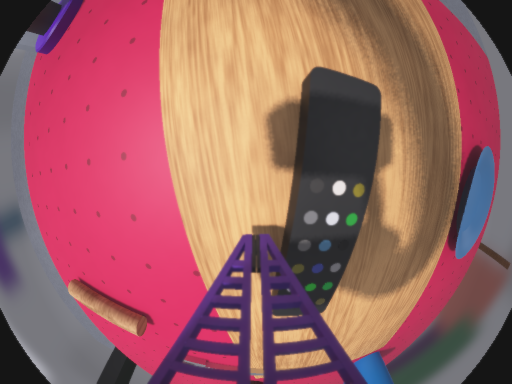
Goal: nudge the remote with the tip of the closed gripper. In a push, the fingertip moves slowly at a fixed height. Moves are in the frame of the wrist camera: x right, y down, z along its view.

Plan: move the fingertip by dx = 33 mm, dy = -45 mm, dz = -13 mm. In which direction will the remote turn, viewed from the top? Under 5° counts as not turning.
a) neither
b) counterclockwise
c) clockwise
c

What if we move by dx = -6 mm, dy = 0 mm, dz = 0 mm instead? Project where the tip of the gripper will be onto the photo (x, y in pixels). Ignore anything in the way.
(245, 237)

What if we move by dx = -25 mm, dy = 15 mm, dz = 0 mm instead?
(211, 261)
